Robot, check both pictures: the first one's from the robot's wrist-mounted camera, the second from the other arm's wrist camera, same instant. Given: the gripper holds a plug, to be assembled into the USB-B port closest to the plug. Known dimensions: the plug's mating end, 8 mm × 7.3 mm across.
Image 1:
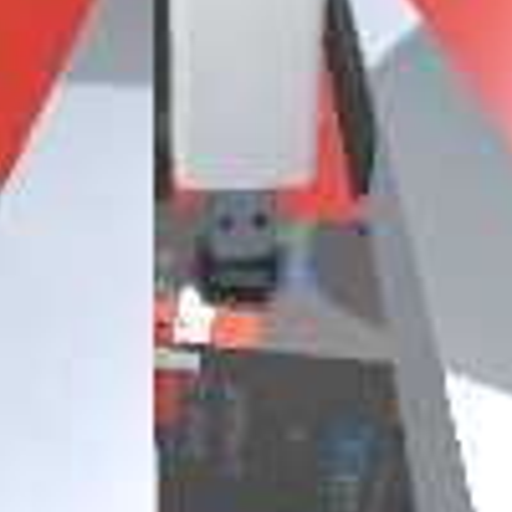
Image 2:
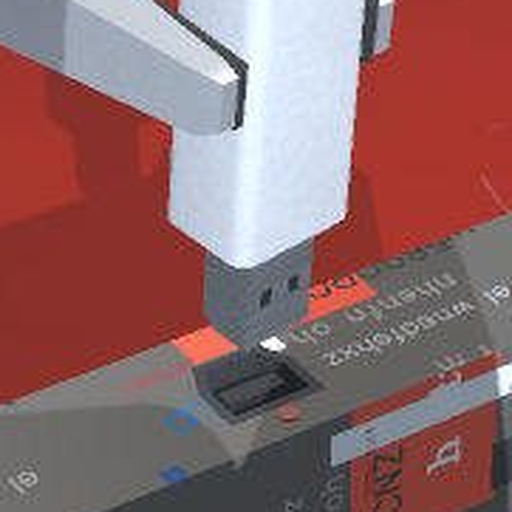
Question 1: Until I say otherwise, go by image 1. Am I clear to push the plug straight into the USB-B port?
No. Tilt the plug's top 5 deg nearer to the camera, pivoting on its leading end. Twist it 10 deg clockwise, as seen from its top. Then slide it straight in.
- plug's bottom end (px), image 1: (240, 234)
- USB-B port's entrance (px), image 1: (239, 273)
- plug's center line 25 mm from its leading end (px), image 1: (244, 56)
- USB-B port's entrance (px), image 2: (251, 381)
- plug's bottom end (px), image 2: (250, 318)
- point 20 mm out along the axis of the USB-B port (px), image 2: (250, 208)
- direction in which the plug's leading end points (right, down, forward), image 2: [-0.13, 0.83, 0.55]
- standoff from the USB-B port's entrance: 7 mm
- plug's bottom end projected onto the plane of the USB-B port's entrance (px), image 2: (250, 380)
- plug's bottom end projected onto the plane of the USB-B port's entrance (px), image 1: (238, 274)
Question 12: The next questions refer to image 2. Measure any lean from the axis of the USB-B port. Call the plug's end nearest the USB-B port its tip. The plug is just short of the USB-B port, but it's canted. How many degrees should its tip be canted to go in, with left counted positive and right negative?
-4°
